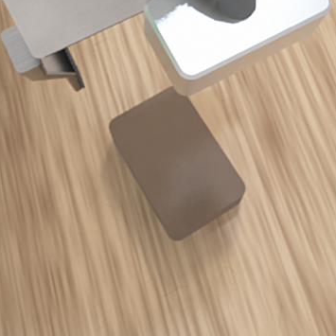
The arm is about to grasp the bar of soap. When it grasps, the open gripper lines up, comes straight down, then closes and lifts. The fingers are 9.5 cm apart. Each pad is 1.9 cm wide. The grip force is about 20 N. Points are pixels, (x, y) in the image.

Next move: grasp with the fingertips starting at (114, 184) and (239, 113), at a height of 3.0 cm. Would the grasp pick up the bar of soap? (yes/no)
no
